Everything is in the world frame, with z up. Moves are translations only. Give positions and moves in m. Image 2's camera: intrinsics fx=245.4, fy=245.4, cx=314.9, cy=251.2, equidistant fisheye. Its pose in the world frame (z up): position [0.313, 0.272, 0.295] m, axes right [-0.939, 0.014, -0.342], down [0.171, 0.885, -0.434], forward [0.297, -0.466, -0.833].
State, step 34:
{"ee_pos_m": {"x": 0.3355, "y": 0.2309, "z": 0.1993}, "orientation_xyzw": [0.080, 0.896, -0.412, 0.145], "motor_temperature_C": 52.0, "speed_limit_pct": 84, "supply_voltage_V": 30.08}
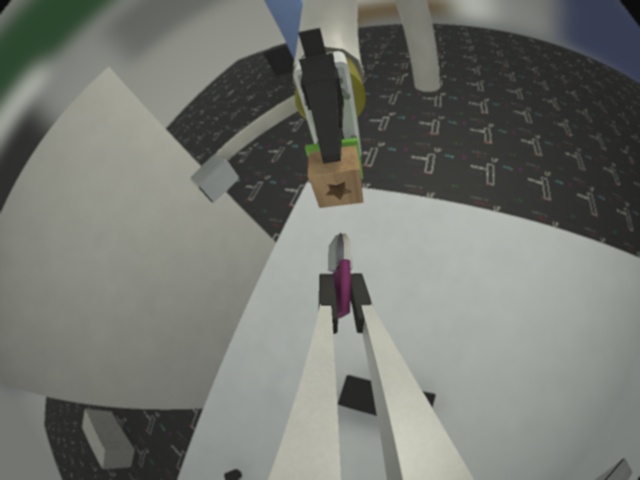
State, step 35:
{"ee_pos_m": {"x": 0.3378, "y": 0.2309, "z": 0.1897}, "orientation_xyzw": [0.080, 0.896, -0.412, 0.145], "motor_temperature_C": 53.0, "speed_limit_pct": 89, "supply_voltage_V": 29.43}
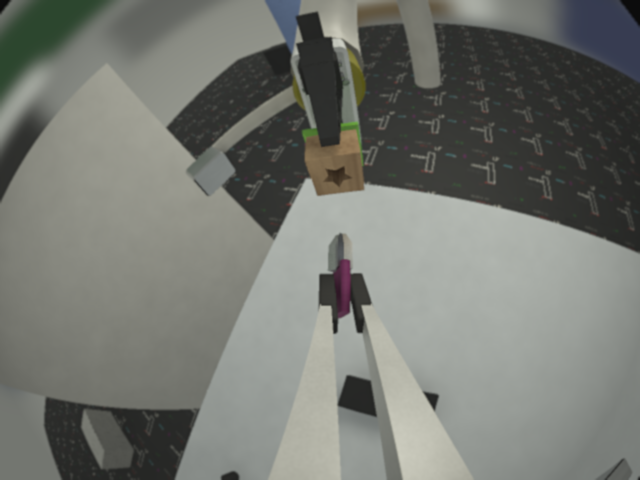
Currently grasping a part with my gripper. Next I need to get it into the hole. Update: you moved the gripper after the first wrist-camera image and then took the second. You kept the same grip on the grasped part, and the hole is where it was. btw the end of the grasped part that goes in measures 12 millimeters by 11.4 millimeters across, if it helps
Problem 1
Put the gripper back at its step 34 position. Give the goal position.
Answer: {"x": 0.3355, "y": 0.2309, "z": 0.1993}
